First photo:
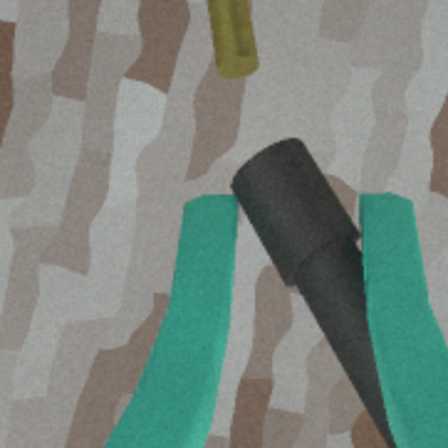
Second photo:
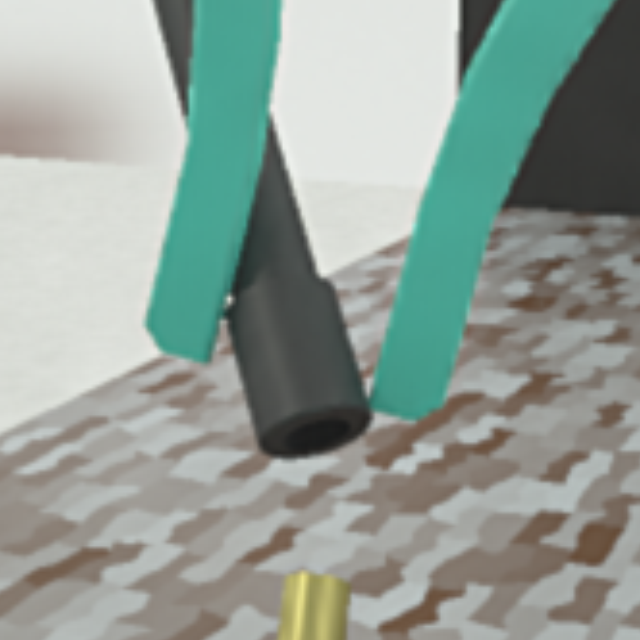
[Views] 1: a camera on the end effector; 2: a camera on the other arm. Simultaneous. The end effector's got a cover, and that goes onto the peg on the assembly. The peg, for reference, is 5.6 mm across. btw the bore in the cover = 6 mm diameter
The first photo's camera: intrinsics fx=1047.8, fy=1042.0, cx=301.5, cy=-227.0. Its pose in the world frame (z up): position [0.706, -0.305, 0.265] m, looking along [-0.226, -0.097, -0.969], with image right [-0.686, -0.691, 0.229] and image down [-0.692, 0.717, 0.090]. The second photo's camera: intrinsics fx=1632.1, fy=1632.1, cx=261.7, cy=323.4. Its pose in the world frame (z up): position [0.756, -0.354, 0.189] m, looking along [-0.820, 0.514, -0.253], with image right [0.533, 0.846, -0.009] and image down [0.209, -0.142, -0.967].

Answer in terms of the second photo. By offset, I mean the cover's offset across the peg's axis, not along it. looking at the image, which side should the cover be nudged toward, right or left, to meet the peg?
right
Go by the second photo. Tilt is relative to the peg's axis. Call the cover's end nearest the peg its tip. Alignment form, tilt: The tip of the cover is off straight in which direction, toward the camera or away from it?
The tip is off straight by 4° toward the camera.
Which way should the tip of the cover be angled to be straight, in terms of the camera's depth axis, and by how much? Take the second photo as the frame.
Away from the camera, 4°
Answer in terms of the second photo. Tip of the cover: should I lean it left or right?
Left.
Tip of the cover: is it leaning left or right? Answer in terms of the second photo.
Right.
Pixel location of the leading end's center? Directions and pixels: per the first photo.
(266, 163)
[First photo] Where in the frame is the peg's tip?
(238, 67)
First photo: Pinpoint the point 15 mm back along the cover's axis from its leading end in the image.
(332, 275)
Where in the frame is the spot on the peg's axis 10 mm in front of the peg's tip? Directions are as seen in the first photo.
(250, 139)
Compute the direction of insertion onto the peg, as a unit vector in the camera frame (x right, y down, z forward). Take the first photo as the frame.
[-0.19, -0.69, 0.70]
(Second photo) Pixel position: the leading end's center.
(316, 435)
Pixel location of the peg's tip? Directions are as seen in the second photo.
(317, 582)
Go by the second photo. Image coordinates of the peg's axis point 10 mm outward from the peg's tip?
(330, 466)
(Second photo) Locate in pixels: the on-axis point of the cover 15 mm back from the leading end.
(274, 284)
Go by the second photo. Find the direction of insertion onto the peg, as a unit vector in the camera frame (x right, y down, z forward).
[-0.12, 0.91, -0.40]
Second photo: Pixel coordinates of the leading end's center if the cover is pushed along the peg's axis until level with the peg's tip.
(299, 583)
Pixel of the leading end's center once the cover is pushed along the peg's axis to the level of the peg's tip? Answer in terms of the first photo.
(250, 69)
